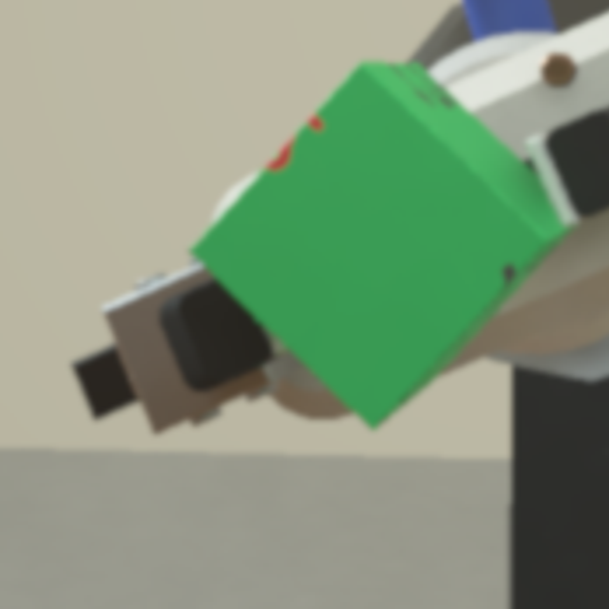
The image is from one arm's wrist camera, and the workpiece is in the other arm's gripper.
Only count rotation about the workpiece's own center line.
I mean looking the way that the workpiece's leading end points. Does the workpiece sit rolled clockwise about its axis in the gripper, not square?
yes

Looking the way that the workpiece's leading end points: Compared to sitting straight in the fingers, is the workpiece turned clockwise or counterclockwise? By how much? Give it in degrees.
23 deg clockwise

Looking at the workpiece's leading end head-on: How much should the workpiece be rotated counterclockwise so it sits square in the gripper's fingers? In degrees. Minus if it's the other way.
-23

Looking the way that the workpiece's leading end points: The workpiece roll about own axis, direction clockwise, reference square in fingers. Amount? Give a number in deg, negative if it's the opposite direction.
23
